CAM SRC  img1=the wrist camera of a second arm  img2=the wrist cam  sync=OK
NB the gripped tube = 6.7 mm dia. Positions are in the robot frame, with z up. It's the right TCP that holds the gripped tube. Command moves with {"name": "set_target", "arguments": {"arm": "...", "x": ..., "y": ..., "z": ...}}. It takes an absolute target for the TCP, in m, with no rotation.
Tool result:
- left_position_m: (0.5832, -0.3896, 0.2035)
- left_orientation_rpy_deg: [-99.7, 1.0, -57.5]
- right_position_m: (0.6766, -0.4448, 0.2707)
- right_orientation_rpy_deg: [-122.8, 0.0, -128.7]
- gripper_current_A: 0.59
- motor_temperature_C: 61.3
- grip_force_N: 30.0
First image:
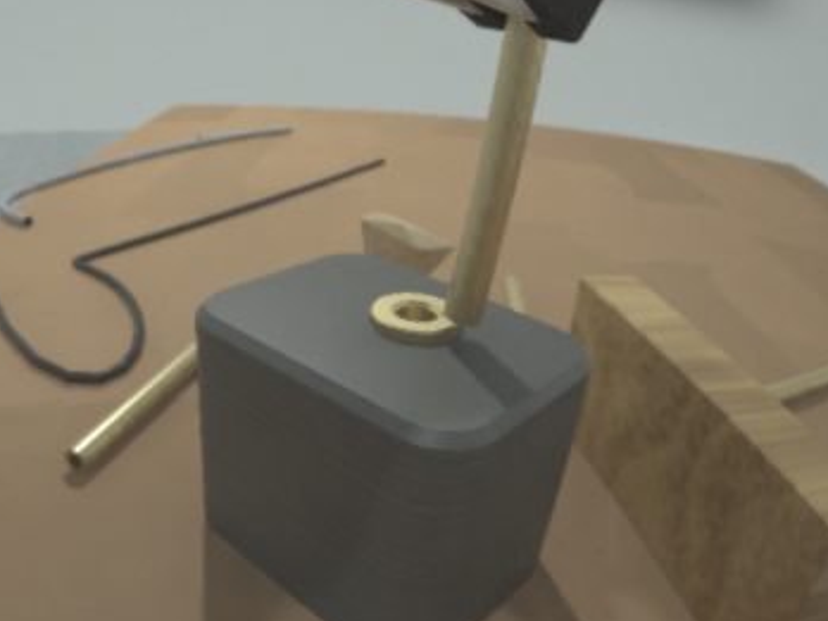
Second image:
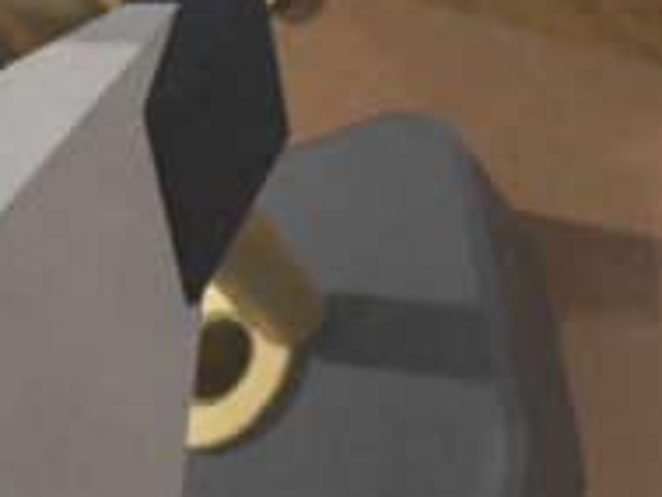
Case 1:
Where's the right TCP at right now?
(0.6766, -0.4448, 0.2707)
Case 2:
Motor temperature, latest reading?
61.3 C
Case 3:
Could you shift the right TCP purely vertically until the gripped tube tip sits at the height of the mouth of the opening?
{"name": "set_target", "arguments": {"arm": "right", "x": 0.6766, "y": -0.4448, "z": 0.2689}}
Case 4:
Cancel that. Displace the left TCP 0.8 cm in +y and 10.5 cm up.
{"name": "set_target", "arguments": {"arm": "left", "x": 0.5832, "y": -0.3816, "z": 0.3085}}
